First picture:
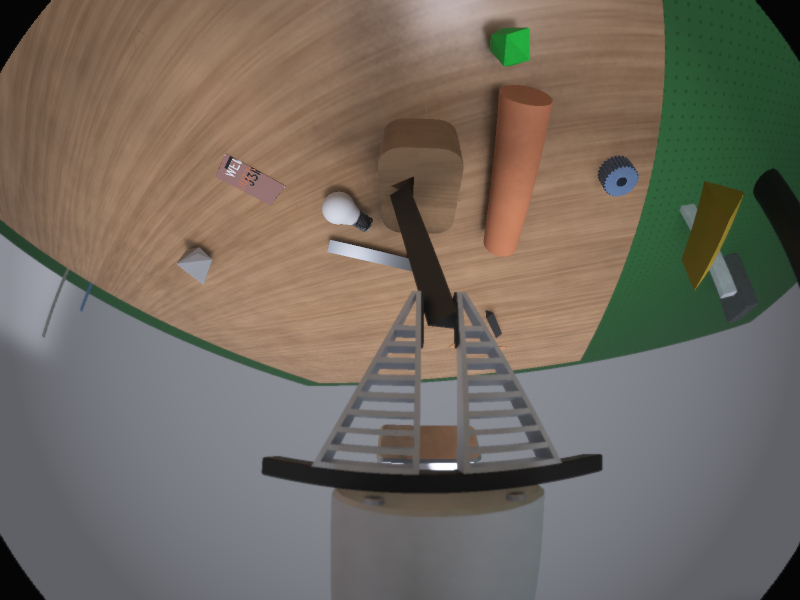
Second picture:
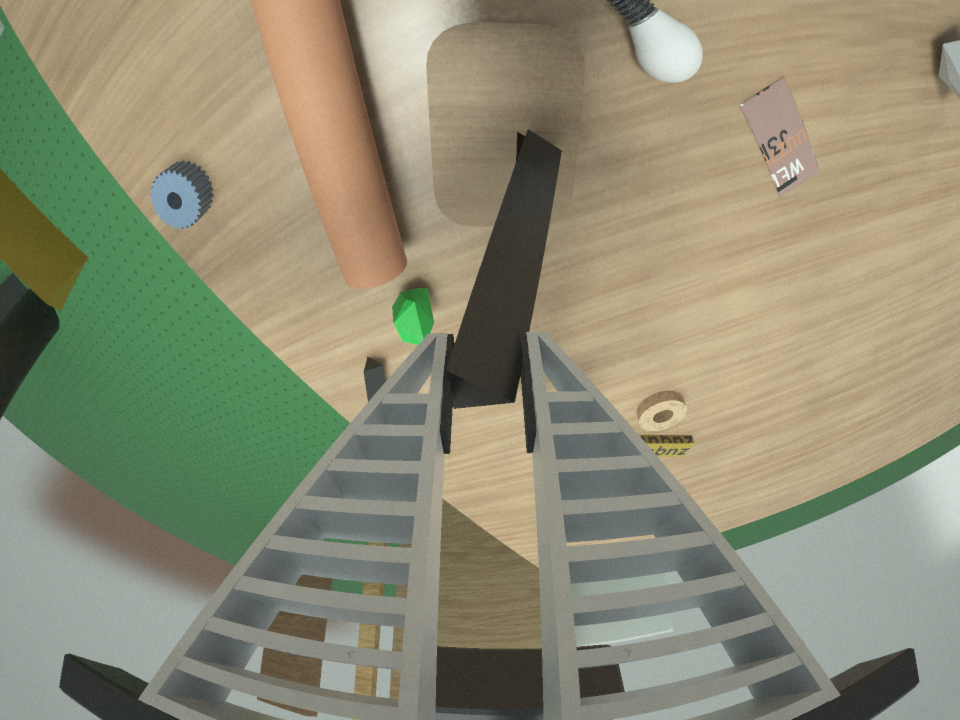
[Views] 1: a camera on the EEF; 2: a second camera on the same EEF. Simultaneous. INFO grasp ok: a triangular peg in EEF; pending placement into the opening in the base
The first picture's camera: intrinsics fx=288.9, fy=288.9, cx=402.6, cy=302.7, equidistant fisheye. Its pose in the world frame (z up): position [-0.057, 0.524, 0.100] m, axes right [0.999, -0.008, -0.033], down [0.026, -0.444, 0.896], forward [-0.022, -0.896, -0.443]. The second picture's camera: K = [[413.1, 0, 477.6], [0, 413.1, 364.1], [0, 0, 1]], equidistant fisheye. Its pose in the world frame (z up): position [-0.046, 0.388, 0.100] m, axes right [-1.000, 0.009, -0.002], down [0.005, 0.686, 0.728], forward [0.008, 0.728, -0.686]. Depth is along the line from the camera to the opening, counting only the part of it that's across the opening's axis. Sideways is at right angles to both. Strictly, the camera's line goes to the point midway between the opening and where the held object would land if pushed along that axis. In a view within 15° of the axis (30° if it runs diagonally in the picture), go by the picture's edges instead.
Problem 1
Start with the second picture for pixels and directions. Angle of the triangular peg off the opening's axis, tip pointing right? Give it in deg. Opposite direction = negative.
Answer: +16
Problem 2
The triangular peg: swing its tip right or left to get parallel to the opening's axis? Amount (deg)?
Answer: Left, 16°
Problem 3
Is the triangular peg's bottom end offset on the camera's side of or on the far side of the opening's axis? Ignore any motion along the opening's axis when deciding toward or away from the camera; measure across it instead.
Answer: Camera's side
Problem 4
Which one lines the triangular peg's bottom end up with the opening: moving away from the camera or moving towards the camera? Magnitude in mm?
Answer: Away, 2 mm
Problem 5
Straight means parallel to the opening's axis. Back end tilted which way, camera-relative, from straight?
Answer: Away from the camera.
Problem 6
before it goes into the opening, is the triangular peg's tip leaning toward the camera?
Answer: yes
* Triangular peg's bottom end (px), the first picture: [402, 193]
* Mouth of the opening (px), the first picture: [406, 186]
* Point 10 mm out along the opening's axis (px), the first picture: [405, 199]
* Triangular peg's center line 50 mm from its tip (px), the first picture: [425, 260]
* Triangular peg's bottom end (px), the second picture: [538, 147]
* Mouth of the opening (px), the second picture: [530, 154]
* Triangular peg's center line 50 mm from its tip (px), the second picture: [508, 260]
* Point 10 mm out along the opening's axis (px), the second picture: [534, 165]
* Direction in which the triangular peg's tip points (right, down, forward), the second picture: [0.22, -0.81, 0.54]
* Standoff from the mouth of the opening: 3 mm
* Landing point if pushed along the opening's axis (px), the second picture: [537, 145]
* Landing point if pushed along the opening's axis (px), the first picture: [402, 190]
